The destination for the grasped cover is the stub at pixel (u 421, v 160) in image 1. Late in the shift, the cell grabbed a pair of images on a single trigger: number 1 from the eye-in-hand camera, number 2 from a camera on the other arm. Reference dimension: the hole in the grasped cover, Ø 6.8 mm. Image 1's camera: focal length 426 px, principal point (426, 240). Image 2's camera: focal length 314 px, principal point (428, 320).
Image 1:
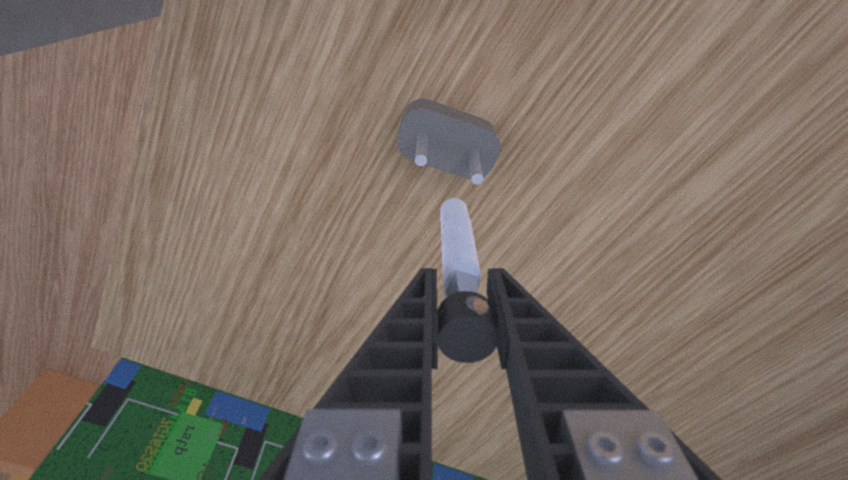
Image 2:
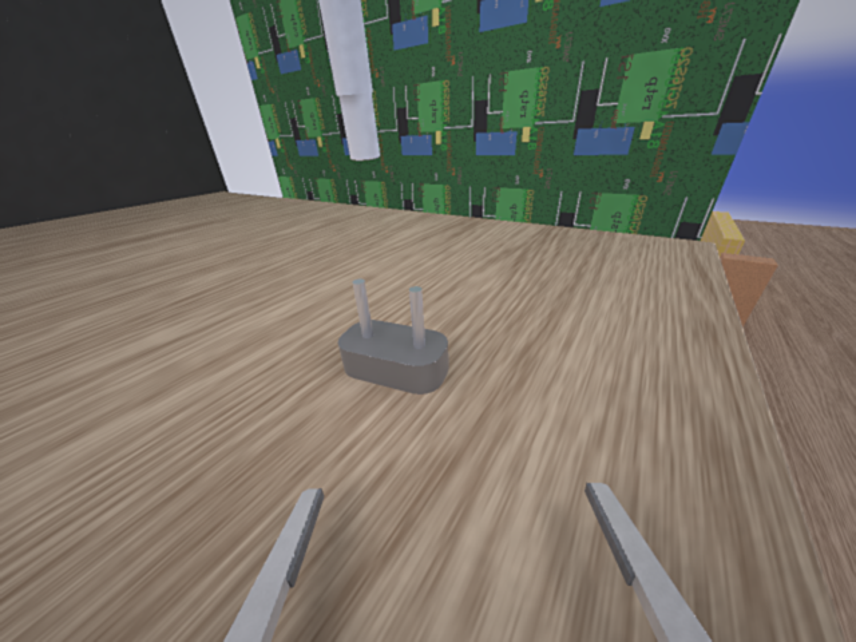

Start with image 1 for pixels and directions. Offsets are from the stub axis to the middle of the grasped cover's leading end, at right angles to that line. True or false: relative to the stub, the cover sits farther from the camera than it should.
False
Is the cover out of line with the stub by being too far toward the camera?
Yes
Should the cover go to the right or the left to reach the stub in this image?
The left
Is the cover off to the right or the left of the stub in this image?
The right
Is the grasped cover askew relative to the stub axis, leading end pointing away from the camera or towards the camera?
away
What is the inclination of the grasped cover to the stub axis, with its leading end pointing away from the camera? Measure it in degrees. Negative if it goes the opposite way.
6
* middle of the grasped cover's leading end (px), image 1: (453, 210)
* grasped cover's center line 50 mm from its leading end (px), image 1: (461, 278)
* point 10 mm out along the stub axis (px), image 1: (420, 168)
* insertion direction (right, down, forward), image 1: [0.02, -0.57, 0.82]
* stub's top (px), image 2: (415, 289)
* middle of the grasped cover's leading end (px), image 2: (365, 157)
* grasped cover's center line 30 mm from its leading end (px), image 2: (348, 53)
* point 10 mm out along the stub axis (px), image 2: (414, 269)
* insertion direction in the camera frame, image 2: [0.04, 0.85, 0.52]
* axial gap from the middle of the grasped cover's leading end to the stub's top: 57.0 mm
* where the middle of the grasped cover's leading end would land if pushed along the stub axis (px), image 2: (383, 293)
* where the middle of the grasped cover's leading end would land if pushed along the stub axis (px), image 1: (449, 154)
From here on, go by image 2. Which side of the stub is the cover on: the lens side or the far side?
the lens side
